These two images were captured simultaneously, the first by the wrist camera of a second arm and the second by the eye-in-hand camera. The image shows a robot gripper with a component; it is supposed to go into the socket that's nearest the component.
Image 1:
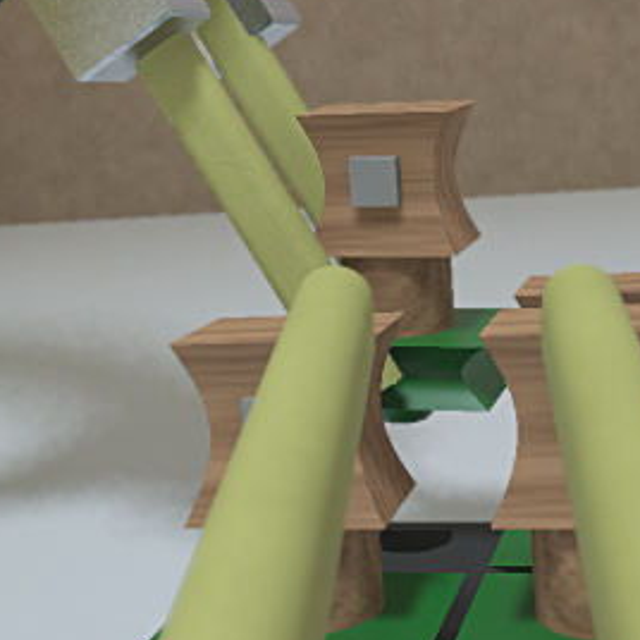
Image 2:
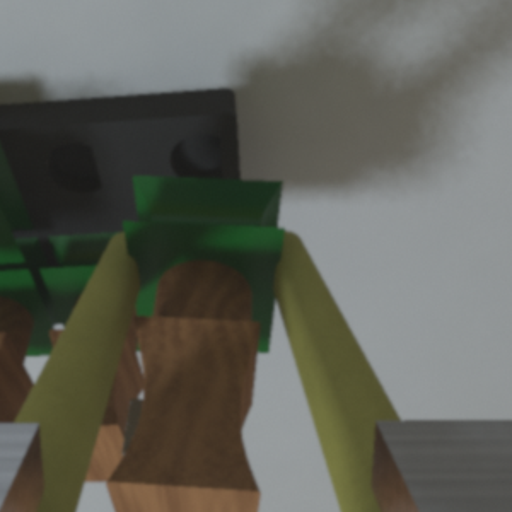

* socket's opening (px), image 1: (412, 538)
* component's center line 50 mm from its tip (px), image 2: (194, 421)
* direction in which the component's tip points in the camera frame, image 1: [0.05, 0.99, 0.16]

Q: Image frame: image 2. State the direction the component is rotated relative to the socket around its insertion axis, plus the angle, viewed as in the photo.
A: clockwise, 4°

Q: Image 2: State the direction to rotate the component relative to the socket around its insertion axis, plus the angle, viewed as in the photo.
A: counterclockwise, 4°
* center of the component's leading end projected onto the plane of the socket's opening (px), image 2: (208, 159)

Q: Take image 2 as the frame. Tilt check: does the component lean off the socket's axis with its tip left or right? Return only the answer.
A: right

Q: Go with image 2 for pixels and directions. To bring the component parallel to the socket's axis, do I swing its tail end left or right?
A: right
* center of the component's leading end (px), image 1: (405, 415)
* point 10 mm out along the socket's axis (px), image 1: (409, 493)
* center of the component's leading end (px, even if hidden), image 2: (209, 228)
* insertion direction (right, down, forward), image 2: [0.00, -0.68, 0.73]

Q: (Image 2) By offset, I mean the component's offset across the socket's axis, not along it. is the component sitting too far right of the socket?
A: yes
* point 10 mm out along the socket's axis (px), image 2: (202, 183)
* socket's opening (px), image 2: (202, 160)

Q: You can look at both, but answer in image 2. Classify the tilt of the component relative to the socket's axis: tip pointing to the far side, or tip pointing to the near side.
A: near side

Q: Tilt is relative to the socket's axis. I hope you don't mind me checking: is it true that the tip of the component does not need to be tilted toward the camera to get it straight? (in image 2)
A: Yes
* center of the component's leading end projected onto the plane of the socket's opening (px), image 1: (413, 535)
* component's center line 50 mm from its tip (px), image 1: (391, 190)
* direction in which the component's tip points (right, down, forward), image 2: [0.06, -0.70, 0.71]
